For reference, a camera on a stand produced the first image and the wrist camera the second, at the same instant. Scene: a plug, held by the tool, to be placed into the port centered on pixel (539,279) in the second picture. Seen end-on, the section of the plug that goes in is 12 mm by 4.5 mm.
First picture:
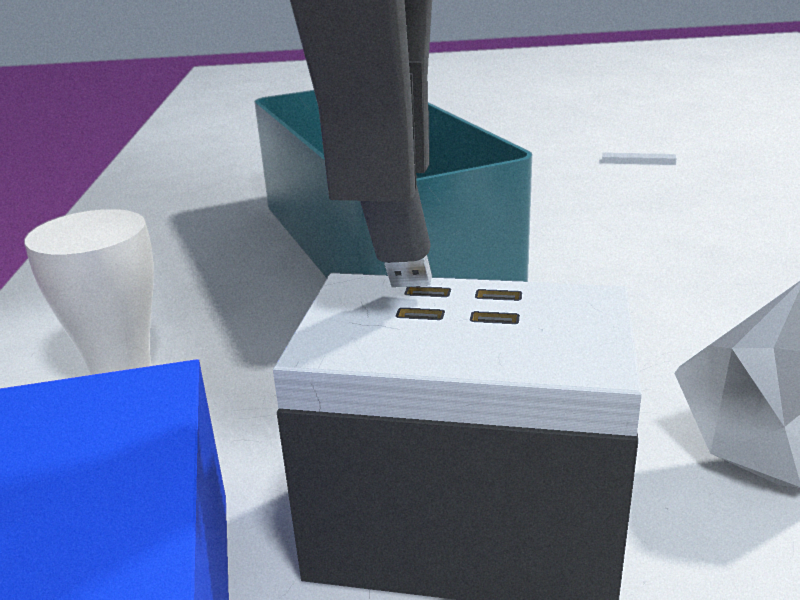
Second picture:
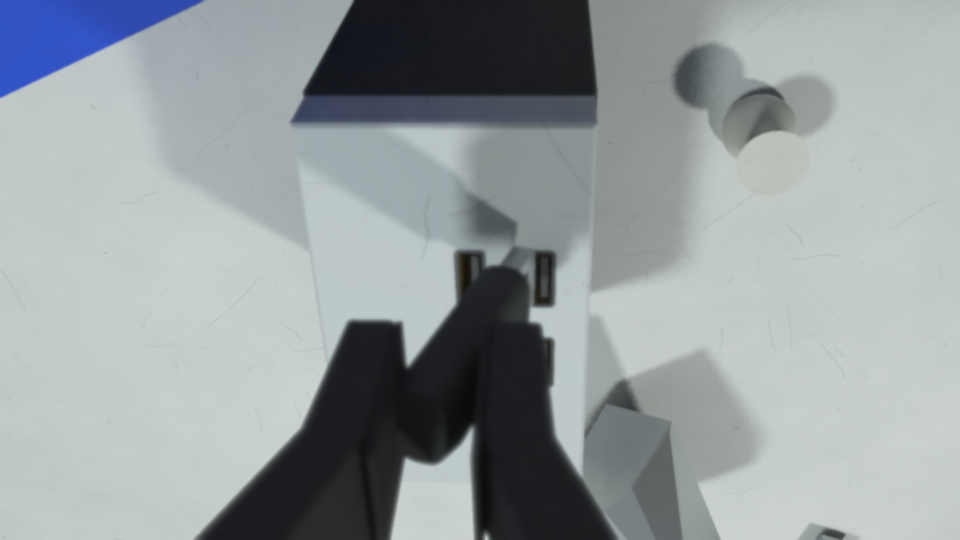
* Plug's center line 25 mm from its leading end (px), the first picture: (394, 216)
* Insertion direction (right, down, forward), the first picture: [0.05, 0.88, 0.47]
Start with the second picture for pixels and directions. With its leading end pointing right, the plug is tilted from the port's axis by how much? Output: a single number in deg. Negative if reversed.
16
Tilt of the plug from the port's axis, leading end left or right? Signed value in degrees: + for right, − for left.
16
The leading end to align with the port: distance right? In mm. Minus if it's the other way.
3.2
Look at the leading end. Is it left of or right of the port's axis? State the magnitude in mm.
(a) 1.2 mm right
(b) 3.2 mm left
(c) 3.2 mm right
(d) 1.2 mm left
b
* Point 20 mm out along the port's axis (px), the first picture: (425, 231)
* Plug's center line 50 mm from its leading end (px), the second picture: (426, 419)
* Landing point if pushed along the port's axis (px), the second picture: (524, 261)
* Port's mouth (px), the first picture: (427, 291)
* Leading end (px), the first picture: (411, 282)
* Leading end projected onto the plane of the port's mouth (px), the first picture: (412, 295)
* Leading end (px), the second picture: (523, 274)
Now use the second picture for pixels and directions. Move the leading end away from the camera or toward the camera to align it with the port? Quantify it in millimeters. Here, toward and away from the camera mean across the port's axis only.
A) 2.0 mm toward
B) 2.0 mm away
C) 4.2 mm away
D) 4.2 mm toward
C
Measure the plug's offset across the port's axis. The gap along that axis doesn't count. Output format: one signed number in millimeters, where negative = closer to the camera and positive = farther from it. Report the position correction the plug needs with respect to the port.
4.2
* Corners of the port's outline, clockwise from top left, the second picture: (528, 253), (552, 253), (551, 304), (528, 304)
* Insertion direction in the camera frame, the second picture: [0.06, -0.55, 0.83]
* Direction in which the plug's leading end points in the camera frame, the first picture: [0.20, 0.72, 0.66]
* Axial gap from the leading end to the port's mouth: 4.6 mm
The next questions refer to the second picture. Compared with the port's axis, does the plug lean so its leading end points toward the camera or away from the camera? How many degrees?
Away, 6°
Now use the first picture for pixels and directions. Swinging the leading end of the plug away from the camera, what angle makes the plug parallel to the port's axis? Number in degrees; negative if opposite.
-14
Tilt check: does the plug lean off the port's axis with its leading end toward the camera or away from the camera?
Away
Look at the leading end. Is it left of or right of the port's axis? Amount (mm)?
Left, 4.8 mm
